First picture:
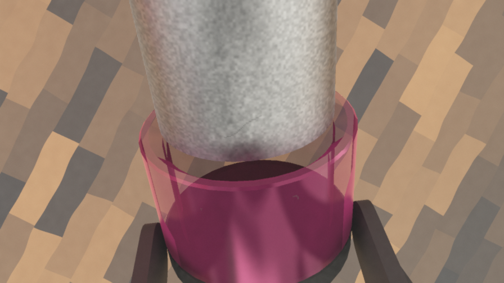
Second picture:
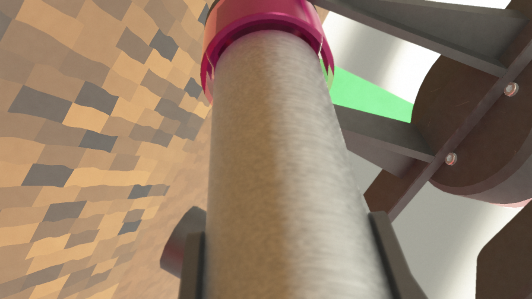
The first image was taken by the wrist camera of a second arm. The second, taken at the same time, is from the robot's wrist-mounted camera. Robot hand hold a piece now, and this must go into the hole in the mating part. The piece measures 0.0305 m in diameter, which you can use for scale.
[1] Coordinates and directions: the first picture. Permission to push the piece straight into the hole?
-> Yes. It's lined up and straight, so slide it straight in.
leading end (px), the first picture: [246, 109]
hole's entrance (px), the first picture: [247, 119]
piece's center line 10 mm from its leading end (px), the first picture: [240, 56]
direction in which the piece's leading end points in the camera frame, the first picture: [0.08, 0.83, 0.55]
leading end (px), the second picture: [268, 80]
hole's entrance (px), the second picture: [267, 77]
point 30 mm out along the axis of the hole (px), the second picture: [275, 142]
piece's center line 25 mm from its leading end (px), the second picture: [274, 134]
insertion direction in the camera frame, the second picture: [-0.06, -0.63, 0.77]
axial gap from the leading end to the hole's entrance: 1.9 mm
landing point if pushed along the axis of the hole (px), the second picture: [267, 77]
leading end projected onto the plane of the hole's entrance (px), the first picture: [247, 119]
